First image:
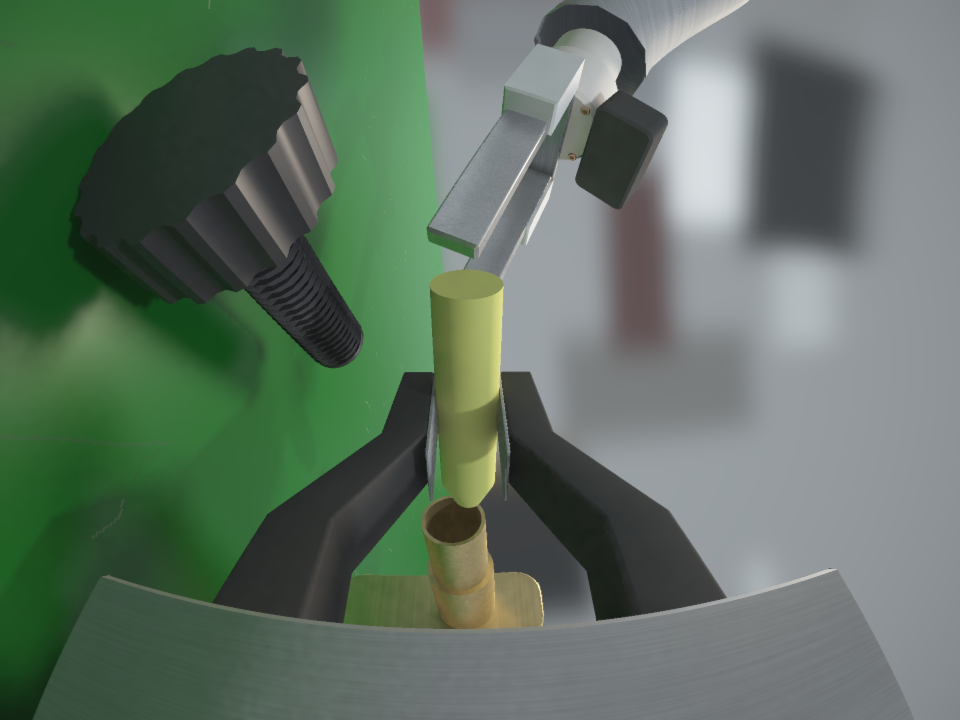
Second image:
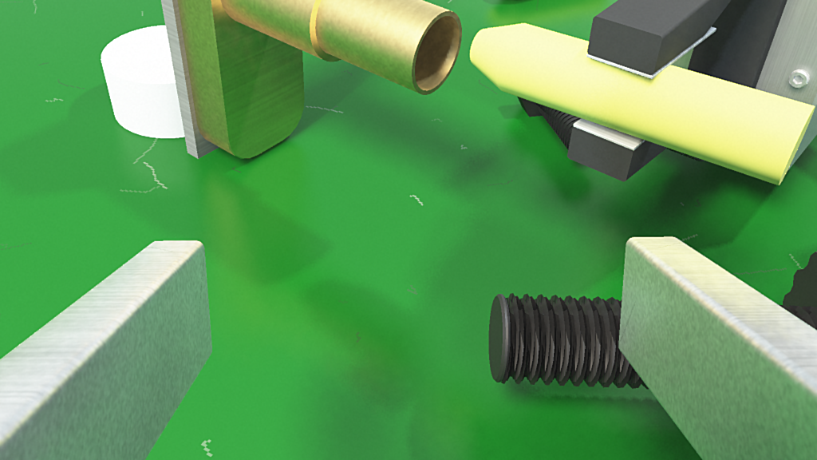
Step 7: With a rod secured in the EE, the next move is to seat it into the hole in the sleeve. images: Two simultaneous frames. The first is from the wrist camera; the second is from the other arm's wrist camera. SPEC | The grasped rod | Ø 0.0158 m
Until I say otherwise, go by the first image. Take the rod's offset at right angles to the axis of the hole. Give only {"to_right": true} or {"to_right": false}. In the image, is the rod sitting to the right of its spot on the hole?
{"to_right": true}
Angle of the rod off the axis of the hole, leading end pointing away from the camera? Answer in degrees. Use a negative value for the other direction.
+1
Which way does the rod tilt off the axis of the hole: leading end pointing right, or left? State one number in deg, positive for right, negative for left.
-3
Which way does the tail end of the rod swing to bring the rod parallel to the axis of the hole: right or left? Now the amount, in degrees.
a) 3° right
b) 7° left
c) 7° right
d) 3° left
d
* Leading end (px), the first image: (468, 497)
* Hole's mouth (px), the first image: (452, 519)
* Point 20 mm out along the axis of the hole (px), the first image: (447, 479)
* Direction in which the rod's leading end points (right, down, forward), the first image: [-0.01, 0.83, 0.56]
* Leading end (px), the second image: (479, 47)
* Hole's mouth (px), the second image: (437, 53)
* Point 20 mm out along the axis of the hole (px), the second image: (506, 81)
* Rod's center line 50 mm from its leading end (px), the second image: (689, 112)
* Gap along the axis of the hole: 11 mm
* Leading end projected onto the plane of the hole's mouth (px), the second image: (439, 31)
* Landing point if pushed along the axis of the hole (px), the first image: (470, 518)
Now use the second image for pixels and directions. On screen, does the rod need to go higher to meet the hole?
No
